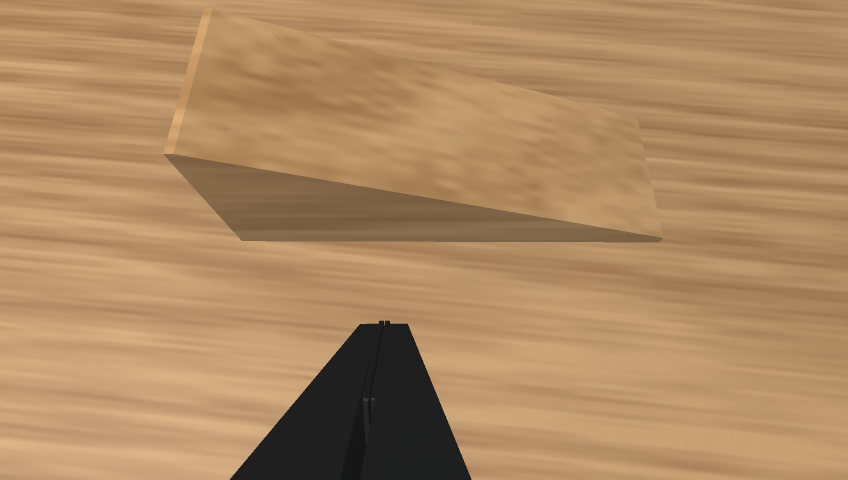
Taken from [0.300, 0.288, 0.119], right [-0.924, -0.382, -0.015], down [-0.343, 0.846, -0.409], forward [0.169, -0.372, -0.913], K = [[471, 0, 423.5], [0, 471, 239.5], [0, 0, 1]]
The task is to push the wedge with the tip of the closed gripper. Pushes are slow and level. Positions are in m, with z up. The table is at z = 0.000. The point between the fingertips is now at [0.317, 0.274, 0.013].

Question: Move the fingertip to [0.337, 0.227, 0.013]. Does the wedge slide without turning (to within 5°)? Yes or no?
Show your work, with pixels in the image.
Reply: The push goes from [386, 354] to [389, 162].
In the image, it goes mostly up.
The center of mass is at [386, 150]. Projected to the push's height, it's at [387, 154].
The push's line passes through the center of mass.
Pushing up, through the center of mass, slides it with almost no turn.
Answer: Yes

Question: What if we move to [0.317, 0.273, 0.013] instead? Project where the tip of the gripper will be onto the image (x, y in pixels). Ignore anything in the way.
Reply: [387, 351]
